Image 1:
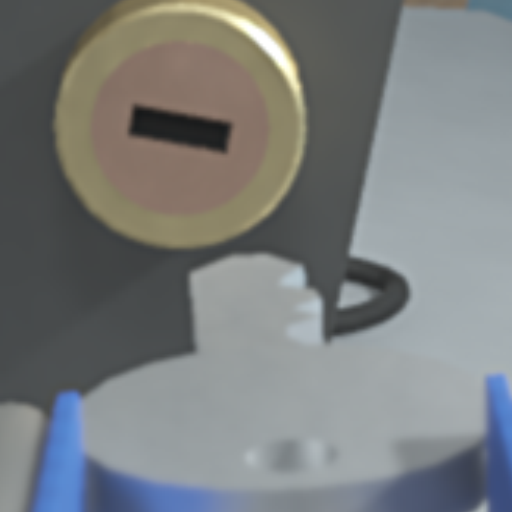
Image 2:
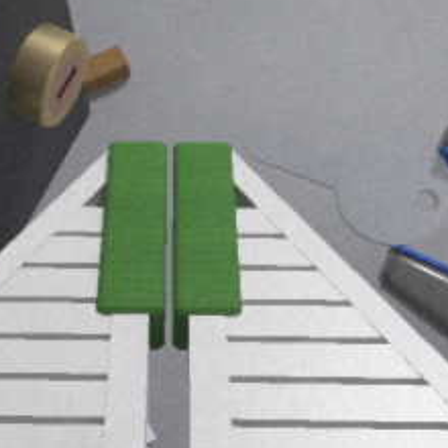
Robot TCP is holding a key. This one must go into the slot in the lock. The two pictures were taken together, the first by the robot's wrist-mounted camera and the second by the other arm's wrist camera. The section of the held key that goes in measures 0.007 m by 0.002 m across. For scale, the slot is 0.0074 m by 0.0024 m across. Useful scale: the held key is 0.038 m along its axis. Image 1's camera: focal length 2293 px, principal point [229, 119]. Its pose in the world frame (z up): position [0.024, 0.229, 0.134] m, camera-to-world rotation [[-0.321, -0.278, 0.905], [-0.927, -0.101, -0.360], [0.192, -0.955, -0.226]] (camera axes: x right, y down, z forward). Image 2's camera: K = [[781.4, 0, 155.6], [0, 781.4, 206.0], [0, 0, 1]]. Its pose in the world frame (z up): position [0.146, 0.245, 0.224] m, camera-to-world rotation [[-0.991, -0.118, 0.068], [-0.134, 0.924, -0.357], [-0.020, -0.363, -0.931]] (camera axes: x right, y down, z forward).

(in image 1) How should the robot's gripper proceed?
Roll the key 14° clockwise, as seen from its back end. Move the key 4.2 mm left. Then push it straight in.
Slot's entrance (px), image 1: [180, 128]
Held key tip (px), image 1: [249, 272]
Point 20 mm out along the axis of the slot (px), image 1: [179, 203]
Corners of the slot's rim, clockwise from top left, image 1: [133, 103], [233, 122], [226, 154], [127, 135]
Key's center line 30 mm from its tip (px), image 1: [286, 455]
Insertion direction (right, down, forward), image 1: [-0.02, -0.23, 0.97]
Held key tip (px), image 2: [242, 134]
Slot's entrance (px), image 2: [66, 83]
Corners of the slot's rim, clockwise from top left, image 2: [74, 64], [76, 71], [58, 102], [56, 96]
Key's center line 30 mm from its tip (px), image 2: [402, 193]
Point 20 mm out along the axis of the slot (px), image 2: [161, 123]
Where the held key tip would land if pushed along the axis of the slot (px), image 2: [76, 64]
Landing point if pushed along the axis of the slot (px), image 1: [237, 130]
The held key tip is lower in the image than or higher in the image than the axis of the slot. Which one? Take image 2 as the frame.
Higher
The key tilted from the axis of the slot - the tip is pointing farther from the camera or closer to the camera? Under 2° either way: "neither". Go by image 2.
neither
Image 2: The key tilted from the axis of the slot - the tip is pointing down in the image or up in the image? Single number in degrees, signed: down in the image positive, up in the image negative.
2
